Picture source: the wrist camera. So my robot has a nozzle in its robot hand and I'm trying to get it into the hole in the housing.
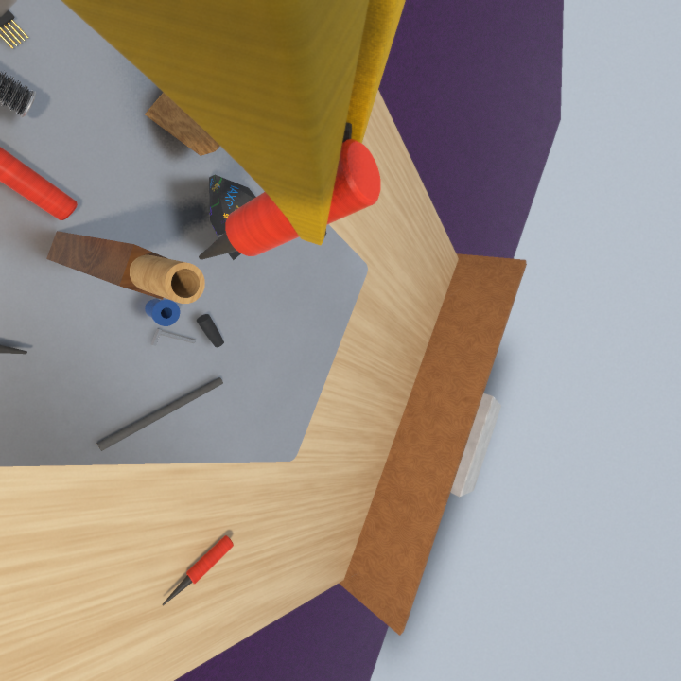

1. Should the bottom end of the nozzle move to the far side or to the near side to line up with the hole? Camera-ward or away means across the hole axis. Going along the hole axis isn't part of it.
Near side
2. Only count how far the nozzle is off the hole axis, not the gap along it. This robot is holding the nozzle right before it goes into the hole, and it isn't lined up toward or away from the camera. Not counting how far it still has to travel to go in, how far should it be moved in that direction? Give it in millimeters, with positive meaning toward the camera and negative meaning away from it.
+3.9 mm
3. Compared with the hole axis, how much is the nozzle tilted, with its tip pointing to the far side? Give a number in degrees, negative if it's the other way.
4
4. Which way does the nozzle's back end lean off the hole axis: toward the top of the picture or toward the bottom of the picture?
Up
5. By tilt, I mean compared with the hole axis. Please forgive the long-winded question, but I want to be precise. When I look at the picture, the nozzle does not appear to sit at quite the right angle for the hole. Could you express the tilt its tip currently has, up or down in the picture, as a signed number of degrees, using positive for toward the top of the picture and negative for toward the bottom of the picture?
-19°
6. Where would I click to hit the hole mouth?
[185, 283]
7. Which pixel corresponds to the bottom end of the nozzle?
[201, 257]
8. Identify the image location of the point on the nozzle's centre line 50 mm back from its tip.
[284, 213]
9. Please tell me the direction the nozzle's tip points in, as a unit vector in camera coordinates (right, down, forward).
[-0.76, 0.10, 0.64]
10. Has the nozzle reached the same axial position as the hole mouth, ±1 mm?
Yes
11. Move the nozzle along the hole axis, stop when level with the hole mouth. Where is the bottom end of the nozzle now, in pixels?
[200, 257]
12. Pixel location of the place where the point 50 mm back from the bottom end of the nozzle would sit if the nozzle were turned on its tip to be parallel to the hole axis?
[289, 273]
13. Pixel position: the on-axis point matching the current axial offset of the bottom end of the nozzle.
[186, 283]
